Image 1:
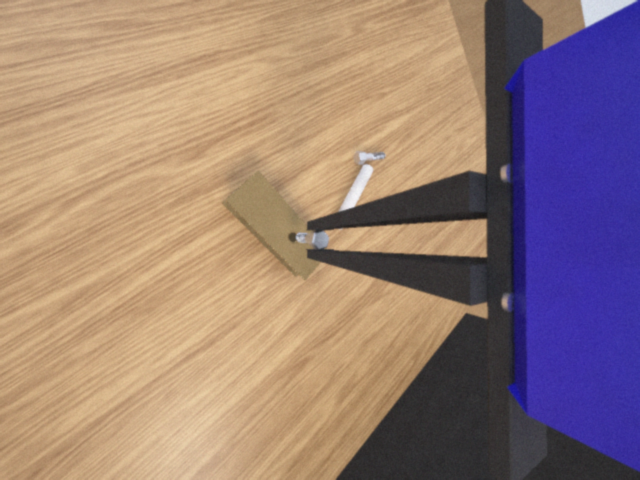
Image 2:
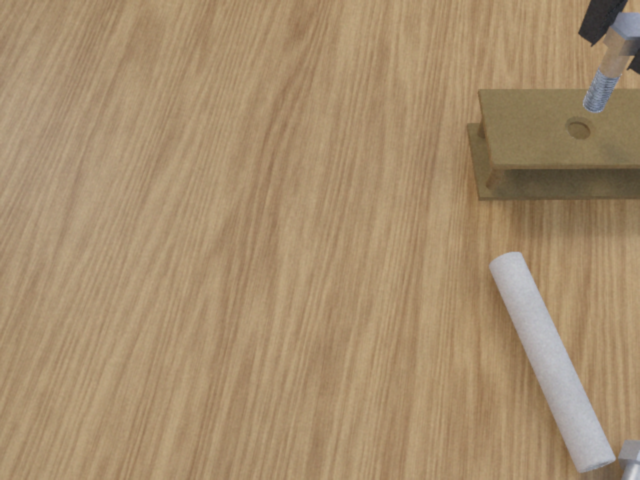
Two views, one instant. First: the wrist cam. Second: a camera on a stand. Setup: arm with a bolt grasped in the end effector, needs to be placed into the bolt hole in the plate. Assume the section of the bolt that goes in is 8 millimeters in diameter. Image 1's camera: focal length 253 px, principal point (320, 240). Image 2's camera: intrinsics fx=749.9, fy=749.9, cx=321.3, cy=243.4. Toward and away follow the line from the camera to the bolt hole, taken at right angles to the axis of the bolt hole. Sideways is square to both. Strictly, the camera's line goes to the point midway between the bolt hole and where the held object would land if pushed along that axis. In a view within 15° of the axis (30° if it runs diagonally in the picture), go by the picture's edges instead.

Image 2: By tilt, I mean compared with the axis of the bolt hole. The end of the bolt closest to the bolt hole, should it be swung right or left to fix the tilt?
It should be swung left.
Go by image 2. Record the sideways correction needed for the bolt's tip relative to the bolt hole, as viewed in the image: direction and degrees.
Left, 2°
